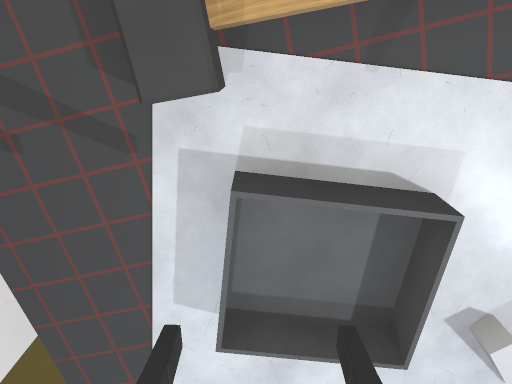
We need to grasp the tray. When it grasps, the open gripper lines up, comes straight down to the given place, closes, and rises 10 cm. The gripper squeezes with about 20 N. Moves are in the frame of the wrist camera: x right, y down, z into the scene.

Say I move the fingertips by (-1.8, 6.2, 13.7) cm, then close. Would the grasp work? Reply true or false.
false
